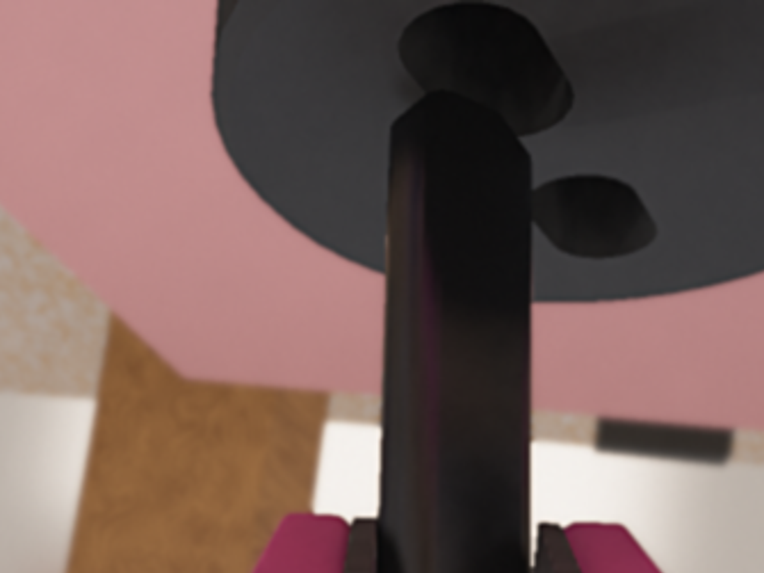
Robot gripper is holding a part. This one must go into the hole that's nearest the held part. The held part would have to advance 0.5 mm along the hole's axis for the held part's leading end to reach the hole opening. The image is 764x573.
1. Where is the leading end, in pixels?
(462, 113)
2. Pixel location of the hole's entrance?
(489, 76)
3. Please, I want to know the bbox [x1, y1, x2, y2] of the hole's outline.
[398, 1, 573, 138]
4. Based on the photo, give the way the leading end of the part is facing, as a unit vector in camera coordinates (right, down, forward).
[0.02, -0.97, 0.23]
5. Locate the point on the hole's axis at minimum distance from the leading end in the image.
(488, 81)
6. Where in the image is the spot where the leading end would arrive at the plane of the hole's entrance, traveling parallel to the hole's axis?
(462, 108)
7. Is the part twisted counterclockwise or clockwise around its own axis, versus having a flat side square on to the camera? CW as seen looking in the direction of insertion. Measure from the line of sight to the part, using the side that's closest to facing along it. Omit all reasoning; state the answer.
clockwise
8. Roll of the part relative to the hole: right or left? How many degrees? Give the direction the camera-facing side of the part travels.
left, 30°
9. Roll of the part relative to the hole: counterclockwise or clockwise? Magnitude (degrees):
counterclockwise, 30°
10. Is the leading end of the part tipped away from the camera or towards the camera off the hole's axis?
away
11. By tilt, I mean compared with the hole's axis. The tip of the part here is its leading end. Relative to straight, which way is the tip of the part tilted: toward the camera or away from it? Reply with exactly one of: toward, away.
away
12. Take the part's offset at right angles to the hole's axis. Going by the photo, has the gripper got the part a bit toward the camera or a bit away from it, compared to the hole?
A bit away from the camera, 5.3 mm.
